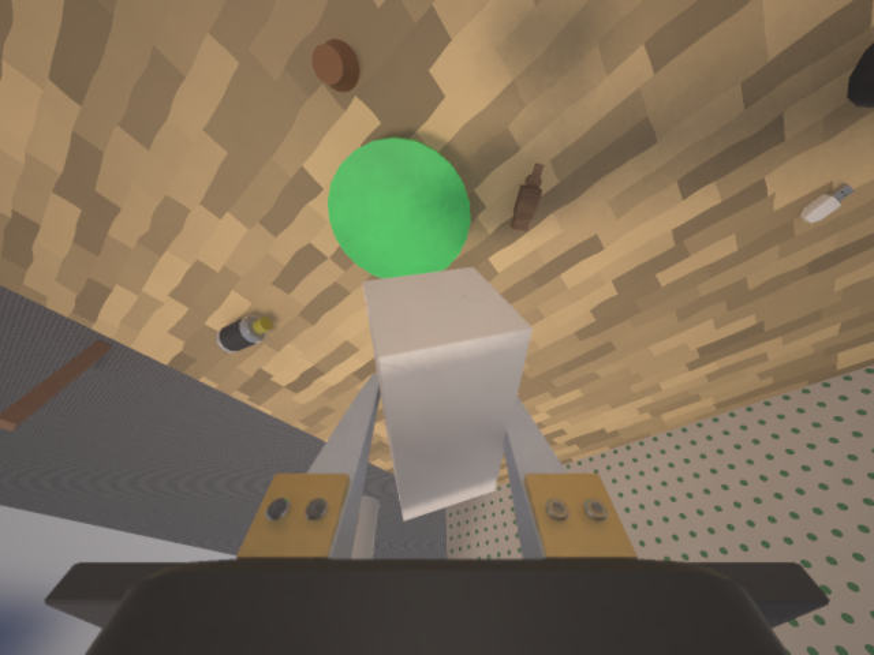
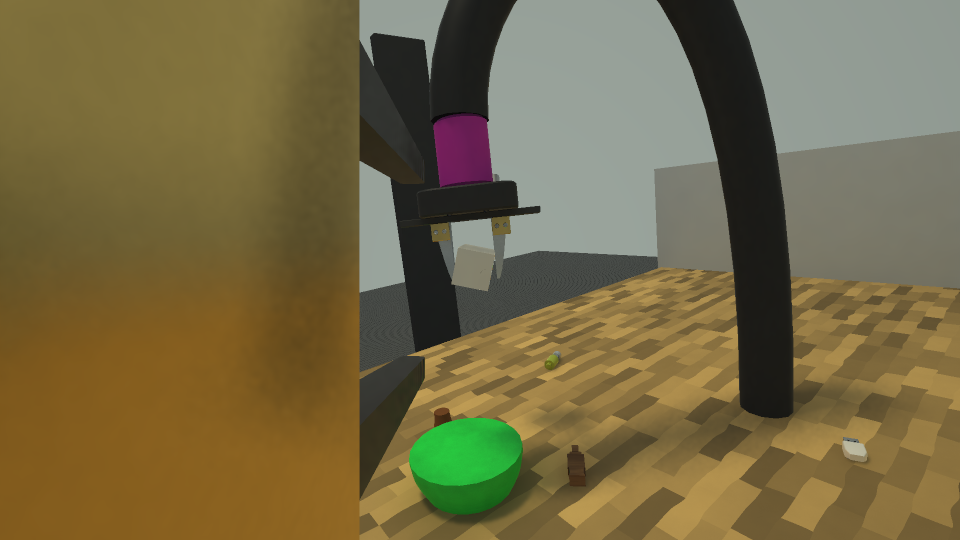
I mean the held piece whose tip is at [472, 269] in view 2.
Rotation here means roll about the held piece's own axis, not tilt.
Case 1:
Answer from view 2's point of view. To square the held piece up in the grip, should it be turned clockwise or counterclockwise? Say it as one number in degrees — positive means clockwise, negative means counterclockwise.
-17.0
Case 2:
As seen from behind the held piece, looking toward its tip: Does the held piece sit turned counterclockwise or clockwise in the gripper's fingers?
counterclockwise
